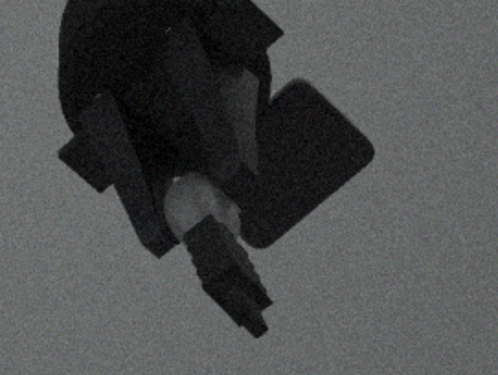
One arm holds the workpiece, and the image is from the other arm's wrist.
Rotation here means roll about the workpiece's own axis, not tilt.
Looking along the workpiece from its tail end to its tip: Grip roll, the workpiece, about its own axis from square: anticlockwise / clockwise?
Anticlockwise

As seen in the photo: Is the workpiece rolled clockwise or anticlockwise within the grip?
Clockwise

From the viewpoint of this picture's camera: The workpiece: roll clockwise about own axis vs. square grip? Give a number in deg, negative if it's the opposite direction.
5
